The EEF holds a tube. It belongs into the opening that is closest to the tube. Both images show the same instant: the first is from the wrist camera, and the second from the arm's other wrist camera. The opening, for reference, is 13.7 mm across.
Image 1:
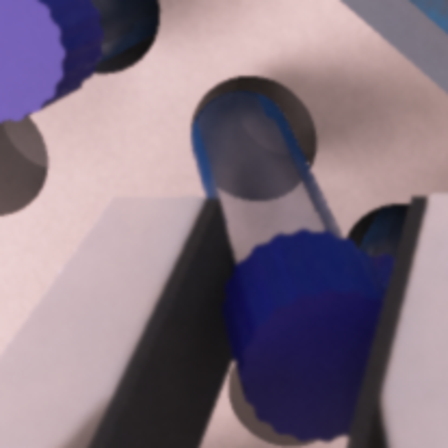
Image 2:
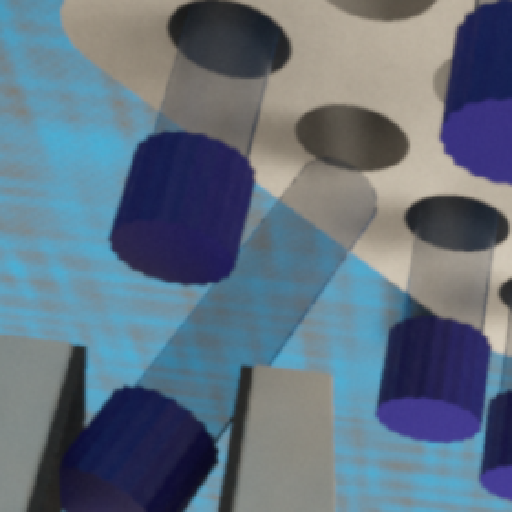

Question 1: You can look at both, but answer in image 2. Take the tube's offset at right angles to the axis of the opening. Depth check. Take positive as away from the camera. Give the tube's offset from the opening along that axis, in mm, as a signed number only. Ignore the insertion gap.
+1.7
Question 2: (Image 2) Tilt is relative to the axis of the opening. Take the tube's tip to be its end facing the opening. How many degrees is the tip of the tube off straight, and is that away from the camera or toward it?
9°, away from the camera
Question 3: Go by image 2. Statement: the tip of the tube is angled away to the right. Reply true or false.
true
